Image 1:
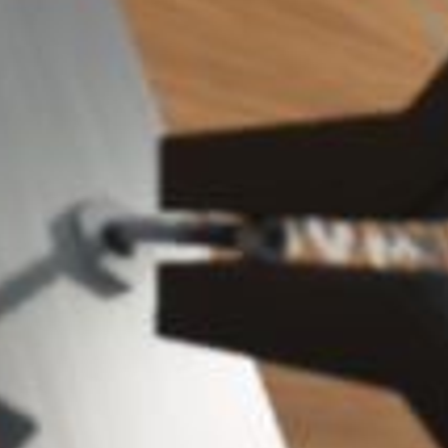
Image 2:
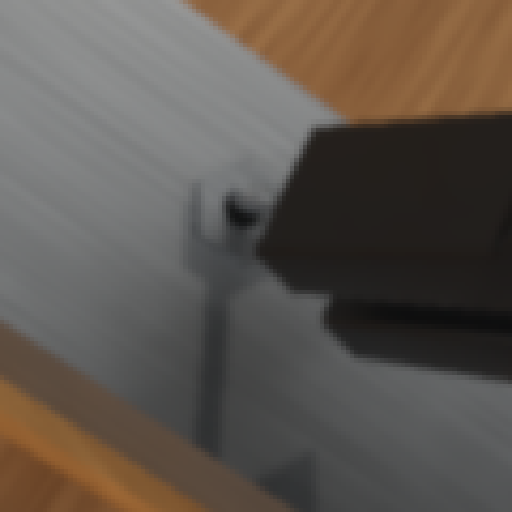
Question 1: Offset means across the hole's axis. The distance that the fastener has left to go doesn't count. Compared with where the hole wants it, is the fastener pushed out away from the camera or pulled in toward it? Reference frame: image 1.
Pushed out

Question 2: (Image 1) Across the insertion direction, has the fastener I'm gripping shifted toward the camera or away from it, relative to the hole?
It has shifted away from the camera.

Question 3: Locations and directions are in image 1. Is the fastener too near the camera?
No

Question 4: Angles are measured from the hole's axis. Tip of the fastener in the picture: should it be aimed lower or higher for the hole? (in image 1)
lower

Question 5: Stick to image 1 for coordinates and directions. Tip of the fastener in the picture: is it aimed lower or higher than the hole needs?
higher

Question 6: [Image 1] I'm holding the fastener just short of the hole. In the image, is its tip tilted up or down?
Up

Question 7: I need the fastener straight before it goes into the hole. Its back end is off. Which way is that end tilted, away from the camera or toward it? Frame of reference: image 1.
Toward the camera.
